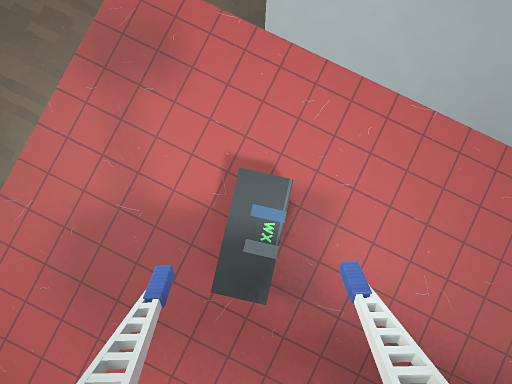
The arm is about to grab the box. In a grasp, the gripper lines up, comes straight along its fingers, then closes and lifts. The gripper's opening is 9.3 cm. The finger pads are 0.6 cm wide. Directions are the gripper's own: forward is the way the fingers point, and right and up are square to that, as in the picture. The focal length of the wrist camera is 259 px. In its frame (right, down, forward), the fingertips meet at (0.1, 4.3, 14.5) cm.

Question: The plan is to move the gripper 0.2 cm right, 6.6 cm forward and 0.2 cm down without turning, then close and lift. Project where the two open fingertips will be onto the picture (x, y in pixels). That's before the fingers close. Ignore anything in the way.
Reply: (198, 204) and (317, 202)

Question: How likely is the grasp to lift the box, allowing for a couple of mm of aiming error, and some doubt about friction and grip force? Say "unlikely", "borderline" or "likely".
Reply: likely

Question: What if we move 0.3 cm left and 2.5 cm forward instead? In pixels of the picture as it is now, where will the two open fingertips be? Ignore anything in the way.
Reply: (179, 239) and (323, 236)
